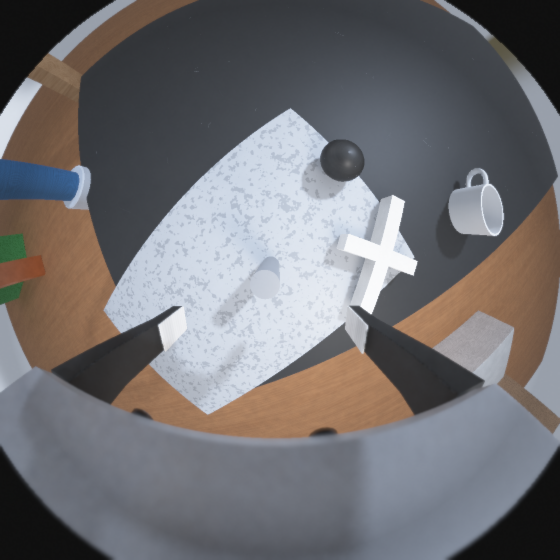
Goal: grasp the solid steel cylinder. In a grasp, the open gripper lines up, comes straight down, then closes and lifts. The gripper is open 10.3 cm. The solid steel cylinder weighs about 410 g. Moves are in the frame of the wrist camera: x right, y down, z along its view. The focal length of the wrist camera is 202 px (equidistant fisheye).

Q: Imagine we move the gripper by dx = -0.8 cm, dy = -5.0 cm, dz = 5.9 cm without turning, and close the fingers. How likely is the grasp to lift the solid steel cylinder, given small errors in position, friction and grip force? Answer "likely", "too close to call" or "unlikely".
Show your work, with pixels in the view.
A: Open fingertips: (206, 252) and (317, 250)
Their height above the table: 9.1 cm
Way in: clear.
Between the pads: nothing. They close 0.5 cm to the side of it.
Answer: unlikely
